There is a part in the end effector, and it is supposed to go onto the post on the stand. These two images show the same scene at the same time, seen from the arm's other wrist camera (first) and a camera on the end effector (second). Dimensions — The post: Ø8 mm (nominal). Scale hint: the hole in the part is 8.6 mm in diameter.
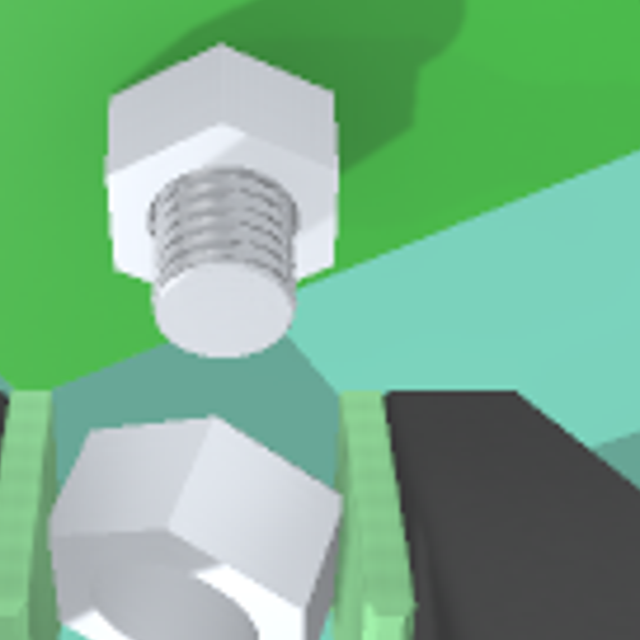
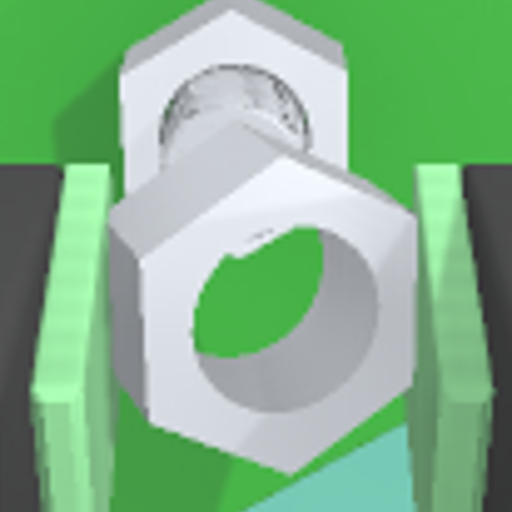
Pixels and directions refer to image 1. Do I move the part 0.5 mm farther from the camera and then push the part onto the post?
No. Tilt the part's rear end 19° right, pivoting on its leading end. Then make that move, and guide it straight on.

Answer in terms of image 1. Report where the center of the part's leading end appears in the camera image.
(219, 503)

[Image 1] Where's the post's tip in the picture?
(224, 314)

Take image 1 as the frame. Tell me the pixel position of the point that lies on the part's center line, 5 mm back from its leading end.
(185, 585)

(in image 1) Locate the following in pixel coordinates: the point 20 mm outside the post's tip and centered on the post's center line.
(228, 631)

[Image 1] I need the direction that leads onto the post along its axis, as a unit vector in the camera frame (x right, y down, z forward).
[0.00, -0.80, 0.60]

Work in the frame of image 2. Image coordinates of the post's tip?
(233, 175)

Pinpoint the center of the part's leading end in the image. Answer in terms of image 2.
(237, 271)

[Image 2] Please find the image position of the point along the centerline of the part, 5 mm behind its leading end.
(273, 306)

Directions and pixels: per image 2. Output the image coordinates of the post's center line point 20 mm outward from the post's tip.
(226, 318)

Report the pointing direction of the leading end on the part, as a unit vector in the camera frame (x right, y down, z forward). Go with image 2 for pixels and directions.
[-0.33, -0.29, 0.90]

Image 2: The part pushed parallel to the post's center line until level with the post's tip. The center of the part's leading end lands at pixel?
(240, 184)

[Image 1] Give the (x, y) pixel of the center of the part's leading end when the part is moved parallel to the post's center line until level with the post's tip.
(217, 308)

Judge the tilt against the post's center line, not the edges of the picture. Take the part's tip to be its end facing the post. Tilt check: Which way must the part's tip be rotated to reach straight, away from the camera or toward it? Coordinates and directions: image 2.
The tip must be rotated 2° toward the camera.

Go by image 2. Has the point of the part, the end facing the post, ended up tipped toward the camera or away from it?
Away from it
